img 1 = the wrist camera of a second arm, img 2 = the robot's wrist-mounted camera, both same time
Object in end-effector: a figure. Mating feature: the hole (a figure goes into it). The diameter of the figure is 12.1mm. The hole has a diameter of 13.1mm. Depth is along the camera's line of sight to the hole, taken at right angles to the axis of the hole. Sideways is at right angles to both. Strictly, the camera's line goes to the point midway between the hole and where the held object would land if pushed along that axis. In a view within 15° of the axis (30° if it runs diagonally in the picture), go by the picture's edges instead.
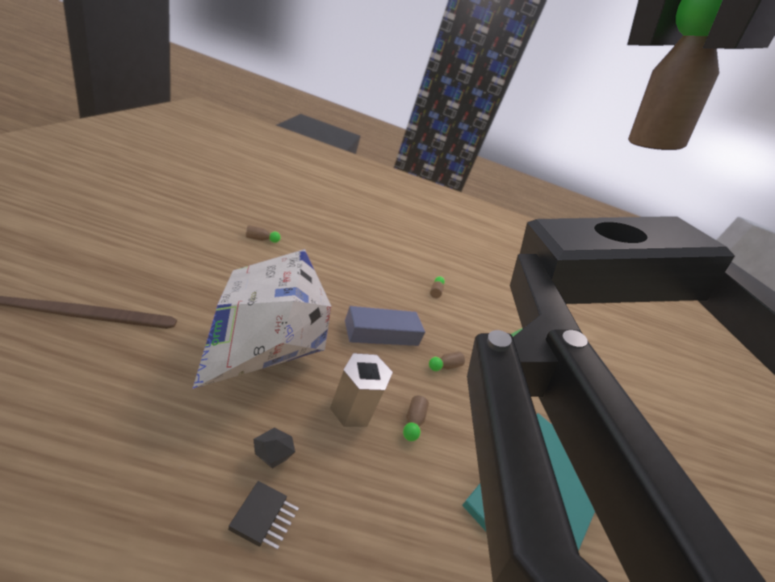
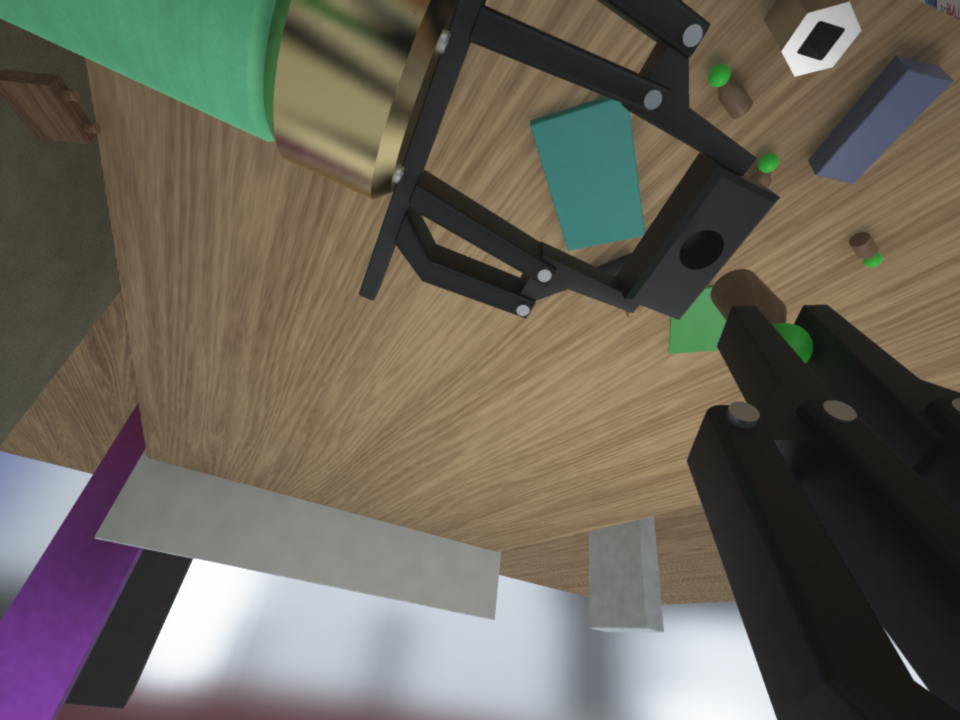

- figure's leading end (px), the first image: [655, 144]
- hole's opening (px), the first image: [620, 232]
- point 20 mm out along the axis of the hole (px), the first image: [650, 157]
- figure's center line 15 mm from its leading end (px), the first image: [684, 71]
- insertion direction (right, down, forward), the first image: [0.00, 0.81, 0.58]
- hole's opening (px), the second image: [701, 250]
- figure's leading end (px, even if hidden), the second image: [733, 288]
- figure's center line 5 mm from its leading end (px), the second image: [741, 298]
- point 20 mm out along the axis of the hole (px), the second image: [728, 282]
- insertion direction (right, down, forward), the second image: [0.01, -0.63, 0.78]
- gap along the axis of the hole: 23.1 mm
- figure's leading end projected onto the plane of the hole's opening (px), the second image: [701, 250]
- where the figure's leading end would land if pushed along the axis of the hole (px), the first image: [620, 232]

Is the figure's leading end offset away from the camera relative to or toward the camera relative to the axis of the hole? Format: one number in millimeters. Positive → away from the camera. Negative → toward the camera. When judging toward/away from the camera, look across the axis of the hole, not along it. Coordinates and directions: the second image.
0.0
